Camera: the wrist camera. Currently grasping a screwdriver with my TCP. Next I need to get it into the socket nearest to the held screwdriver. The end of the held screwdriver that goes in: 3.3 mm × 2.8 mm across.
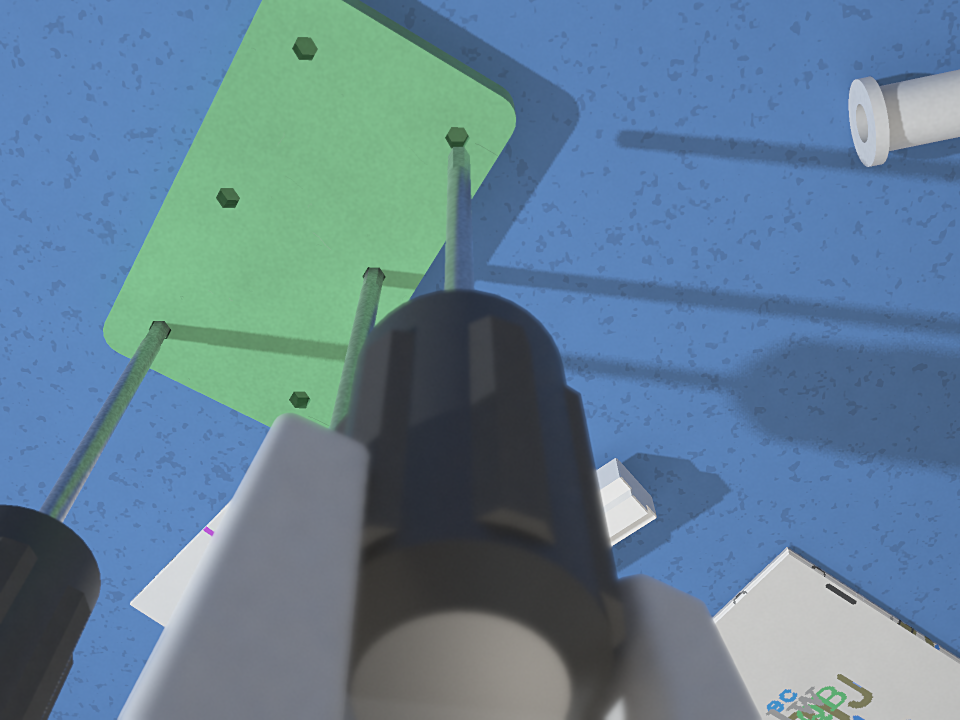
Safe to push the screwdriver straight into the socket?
Yes. It's lined up and straight, so guide it straight in.
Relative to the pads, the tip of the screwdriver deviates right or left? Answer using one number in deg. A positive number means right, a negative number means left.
-1
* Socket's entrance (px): (457, 137)
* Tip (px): (458, 155)
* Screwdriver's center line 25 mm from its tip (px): (459, 214)
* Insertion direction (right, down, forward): [0.00, -0.46, 0.89]
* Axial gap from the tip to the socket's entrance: 10.8 mm
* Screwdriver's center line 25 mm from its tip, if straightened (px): (456, 213)
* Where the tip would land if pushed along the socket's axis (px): (459, 135)
